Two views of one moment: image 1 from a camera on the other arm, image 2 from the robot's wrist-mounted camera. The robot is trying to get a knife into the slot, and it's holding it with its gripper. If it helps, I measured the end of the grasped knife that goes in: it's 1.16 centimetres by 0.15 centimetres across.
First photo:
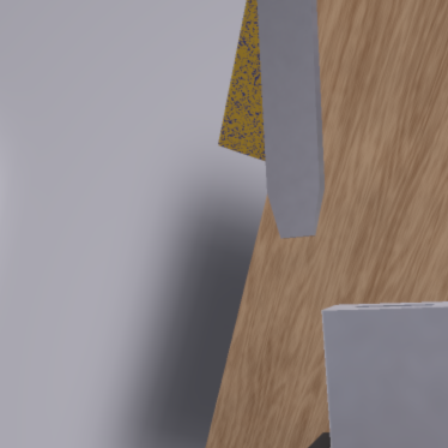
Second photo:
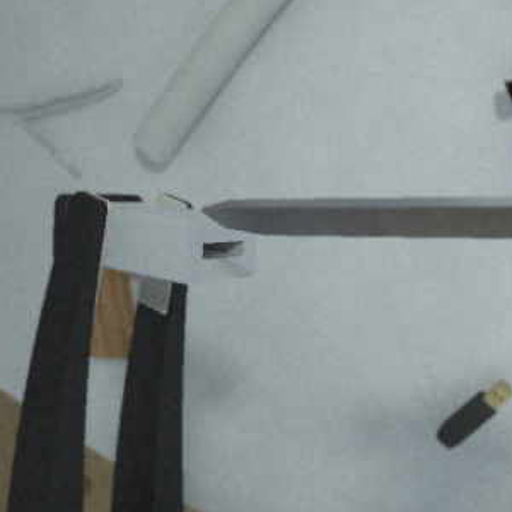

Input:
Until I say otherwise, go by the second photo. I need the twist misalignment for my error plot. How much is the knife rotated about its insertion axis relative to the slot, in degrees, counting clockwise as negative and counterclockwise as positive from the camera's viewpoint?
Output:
-25°
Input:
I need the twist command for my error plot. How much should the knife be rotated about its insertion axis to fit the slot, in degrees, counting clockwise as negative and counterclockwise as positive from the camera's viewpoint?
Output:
25°
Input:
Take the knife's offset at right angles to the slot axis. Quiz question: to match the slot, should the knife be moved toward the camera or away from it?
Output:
Away from it
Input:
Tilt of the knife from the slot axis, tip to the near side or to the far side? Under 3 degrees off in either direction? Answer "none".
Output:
none
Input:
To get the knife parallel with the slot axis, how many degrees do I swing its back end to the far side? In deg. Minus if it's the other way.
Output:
1
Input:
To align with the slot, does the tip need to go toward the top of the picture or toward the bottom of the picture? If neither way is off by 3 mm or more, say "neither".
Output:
down
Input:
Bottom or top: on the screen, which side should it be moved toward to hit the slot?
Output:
bottom
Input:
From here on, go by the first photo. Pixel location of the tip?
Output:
(297, 237)
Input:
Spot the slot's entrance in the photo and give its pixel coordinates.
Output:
(394, 305)
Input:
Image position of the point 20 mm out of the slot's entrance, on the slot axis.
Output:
(388, 182)
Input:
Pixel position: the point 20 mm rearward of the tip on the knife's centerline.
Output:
(292, 118)
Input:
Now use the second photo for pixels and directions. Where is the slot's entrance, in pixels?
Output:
(223, 249)
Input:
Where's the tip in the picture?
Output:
(213, 218)
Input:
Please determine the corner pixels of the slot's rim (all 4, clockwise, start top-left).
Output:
(203, 243), (244, 240), (243, 255), (202, 259)
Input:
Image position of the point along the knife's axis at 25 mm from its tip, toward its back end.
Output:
(331, 218)
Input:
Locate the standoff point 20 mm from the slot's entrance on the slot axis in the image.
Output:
(303, 262)
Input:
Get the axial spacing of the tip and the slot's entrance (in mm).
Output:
11.8
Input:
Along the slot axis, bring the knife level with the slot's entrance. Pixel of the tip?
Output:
(166, 211)
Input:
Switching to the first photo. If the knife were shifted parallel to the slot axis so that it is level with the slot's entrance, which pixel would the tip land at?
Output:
(302, 305)
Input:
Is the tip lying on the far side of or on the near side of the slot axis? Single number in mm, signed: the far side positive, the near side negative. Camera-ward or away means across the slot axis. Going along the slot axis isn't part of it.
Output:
11.3
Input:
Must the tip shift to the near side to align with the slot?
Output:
yes
